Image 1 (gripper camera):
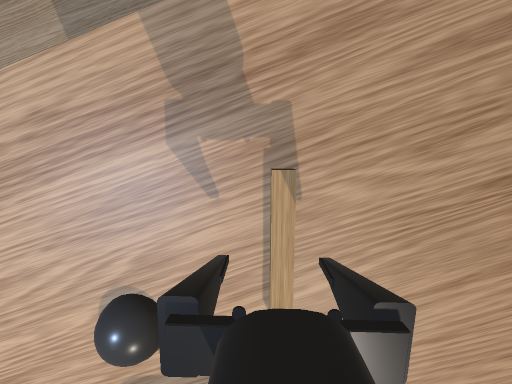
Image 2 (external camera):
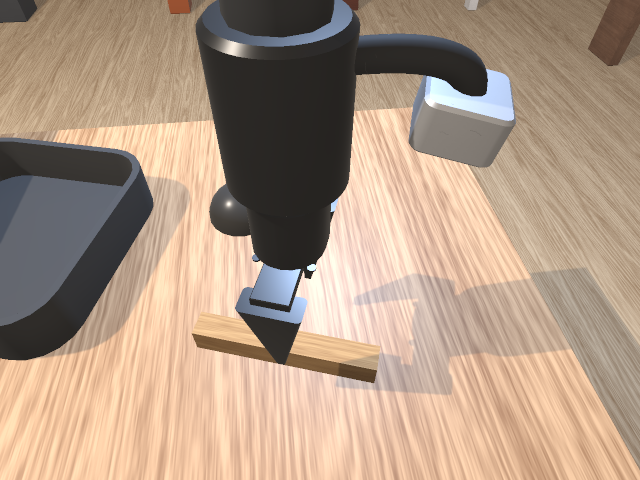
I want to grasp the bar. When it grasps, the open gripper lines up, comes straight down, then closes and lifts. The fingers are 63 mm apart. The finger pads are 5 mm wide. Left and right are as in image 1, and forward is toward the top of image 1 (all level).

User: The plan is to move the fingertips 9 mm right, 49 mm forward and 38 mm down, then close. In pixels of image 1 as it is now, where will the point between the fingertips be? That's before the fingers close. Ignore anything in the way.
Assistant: (282, 183)

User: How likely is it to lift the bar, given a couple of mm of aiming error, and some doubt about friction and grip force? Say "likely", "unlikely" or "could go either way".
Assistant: likely

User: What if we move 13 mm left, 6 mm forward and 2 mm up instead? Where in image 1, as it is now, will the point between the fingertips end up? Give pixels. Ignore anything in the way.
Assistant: (255, 252)

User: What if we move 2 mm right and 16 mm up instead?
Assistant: (278, 270)

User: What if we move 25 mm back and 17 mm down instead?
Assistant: (272, 279)

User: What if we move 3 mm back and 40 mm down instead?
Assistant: (271, 242)

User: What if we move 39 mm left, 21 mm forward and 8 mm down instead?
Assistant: (220, 226)
